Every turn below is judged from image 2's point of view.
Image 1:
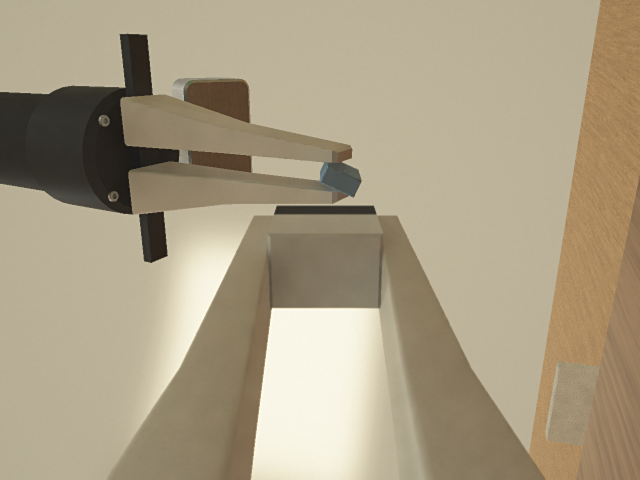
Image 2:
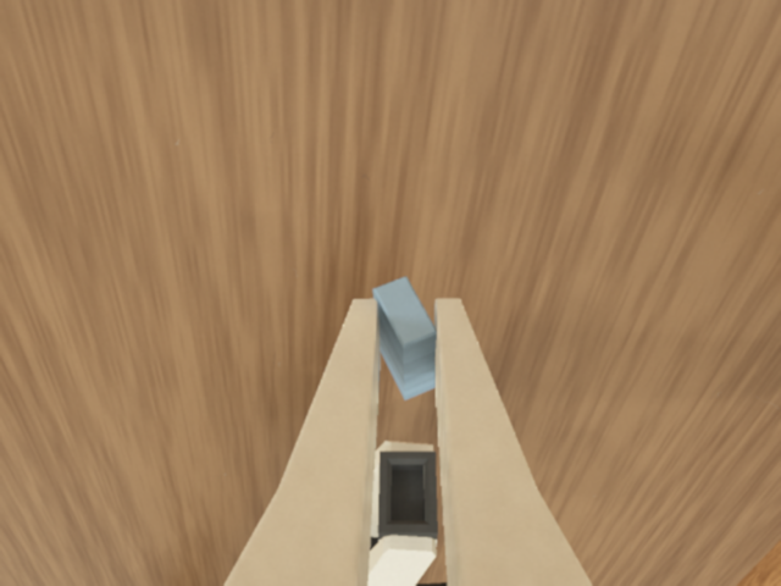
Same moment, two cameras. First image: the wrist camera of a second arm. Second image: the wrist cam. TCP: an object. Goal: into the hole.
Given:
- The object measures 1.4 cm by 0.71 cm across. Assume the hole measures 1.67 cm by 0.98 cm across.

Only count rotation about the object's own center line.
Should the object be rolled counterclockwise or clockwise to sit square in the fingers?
Clockwise
